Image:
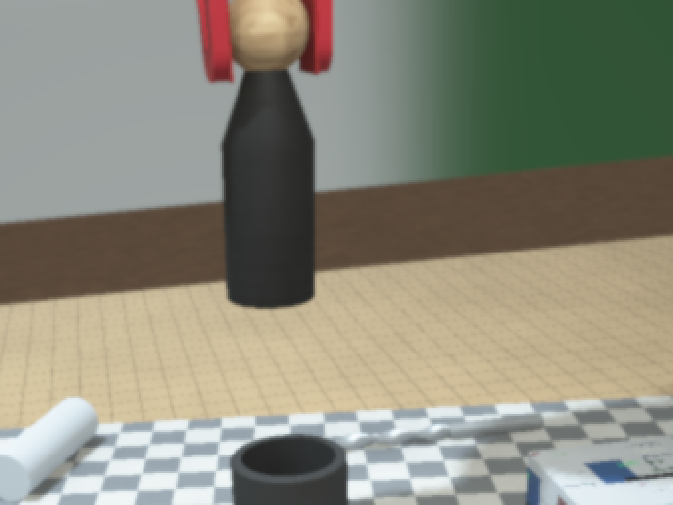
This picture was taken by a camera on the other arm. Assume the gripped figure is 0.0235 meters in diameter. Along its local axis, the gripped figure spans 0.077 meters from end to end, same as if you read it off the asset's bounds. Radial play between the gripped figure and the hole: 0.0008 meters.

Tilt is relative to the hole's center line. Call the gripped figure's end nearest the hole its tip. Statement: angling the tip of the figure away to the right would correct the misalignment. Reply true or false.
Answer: true

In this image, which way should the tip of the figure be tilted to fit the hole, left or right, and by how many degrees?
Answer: Right, 1.9 degrees

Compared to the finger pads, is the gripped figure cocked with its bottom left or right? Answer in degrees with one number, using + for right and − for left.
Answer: -1.9

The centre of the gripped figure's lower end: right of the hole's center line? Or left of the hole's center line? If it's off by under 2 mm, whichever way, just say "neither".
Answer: Left

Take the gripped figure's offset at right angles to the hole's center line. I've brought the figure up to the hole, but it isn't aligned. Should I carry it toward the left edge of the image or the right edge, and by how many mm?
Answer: The right edge, 2 mm

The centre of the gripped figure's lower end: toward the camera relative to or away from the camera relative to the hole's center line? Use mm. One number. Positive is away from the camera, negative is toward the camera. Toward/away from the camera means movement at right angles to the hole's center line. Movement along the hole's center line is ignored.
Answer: +18
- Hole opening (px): x=288, y=456
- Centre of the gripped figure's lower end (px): x=270, y=297
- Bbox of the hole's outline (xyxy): [240, 437, 335, 476]
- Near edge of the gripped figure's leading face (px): x=271, y=308
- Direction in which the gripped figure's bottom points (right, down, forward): [0.04, 0.93, 0.38]
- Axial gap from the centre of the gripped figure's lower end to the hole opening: 38 mm
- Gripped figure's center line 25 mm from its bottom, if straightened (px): x=265, y=202
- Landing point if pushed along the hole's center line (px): x=277, y=430
